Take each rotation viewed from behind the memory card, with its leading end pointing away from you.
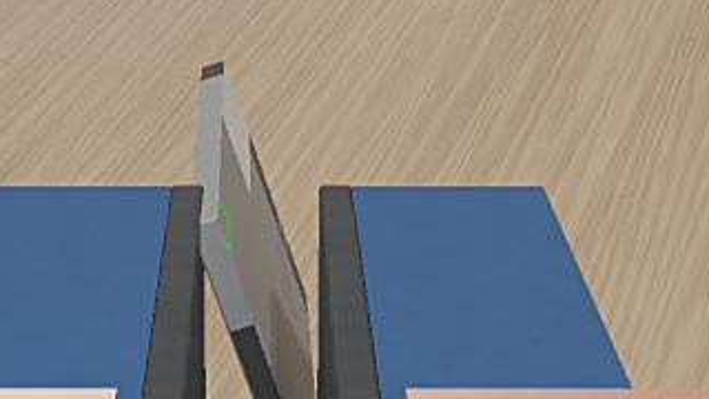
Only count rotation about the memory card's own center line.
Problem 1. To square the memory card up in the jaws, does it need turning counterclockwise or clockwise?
Clockwise

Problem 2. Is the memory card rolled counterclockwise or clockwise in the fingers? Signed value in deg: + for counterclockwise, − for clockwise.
18
